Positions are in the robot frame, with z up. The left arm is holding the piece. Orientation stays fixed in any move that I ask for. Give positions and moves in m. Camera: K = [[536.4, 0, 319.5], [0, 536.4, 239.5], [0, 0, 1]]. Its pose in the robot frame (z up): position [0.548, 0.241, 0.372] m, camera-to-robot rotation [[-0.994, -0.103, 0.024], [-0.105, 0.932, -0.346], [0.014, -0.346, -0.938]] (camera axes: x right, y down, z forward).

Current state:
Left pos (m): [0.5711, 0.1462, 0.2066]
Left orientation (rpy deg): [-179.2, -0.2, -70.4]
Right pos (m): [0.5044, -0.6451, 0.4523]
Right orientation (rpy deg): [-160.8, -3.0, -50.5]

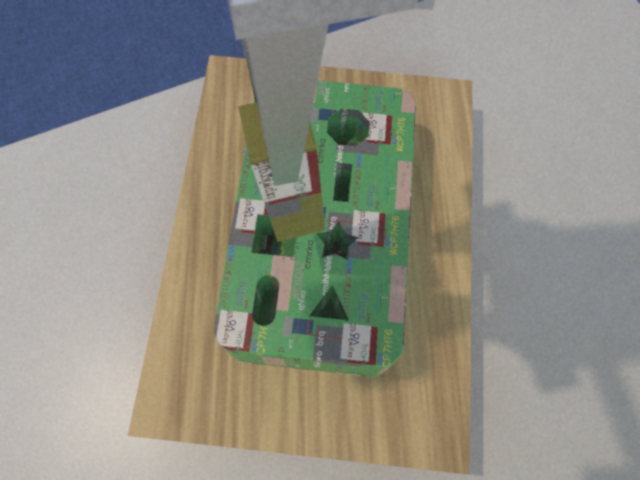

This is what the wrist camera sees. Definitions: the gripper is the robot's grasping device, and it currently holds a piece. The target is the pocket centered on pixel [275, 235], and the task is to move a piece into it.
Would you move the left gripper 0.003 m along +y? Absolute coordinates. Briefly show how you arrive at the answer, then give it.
Now at [0.5711, 0.1462, 0.2066]
Move by [0.0000, 0.0030, 0.0000]
x: 0.5711 + 0.0000 = 0.5711
y: 0.1462 + 0.0030 = 0.1492
z: 0.2066 + 0.0000 = 0.2066
So: [0.5711, 0.1492, 0.2066]

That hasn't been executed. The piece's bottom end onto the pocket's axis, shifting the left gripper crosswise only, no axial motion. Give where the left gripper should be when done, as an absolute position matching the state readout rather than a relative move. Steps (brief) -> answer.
Now at [0.5711, 0.1462, 0.2066]
Move by [0.0142, -0.0072, 0.0000]
x: 0.5711 + 0.0142 = 0.5853
y: 0.1462 - 0.0072 = 0.1390
z: 0.2066 + 0.0000 = 0.2066
So: [0.5853, 0.1390, 0.2066]
